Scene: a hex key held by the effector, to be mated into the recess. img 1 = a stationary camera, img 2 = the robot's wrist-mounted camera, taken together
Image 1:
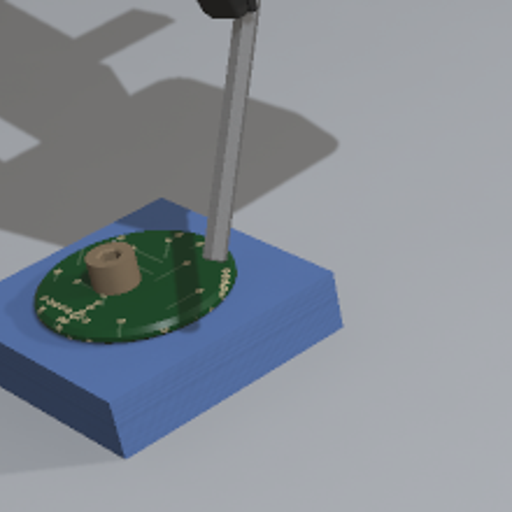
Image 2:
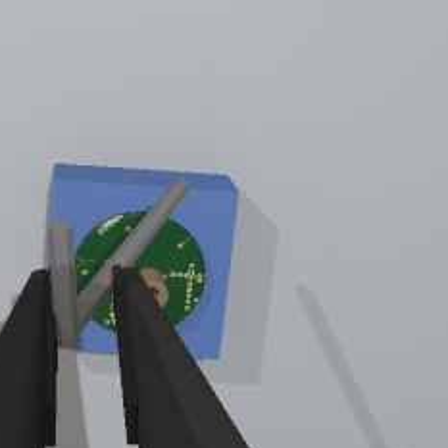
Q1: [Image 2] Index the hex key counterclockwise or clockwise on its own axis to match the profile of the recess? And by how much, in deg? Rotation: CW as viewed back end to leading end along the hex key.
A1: Can't tell exactly from this view: probably between 16 degrees clockwise and 15 degrees counterclockwise. I'd look again from closer, or from another side.

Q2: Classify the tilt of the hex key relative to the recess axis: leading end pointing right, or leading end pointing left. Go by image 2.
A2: right

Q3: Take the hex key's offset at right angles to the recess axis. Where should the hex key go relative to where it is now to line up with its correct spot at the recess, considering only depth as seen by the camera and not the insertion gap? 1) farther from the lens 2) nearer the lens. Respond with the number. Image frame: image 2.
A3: 1

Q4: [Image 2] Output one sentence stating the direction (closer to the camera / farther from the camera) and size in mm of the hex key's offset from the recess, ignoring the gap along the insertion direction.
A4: The hex key is 34.5 mm closer to the camera.
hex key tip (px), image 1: [214, 260]
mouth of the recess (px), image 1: [109, 254]
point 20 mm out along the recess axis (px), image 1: [82, 156]
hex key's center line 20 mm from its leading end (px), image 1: [230, 140]
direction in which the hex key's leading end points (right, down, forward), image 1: [-0.17, 0.96, 0.22]
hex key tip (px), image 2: [181, 185]
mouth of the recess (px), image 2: [151, 295]
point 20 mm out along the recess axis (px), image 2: [162, 344]
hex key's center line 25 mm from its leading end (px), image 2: [140, 237]
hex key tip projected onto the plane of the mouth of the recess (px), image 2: [173, 165]
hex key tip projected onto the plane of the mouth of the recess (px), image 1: [228, 322]
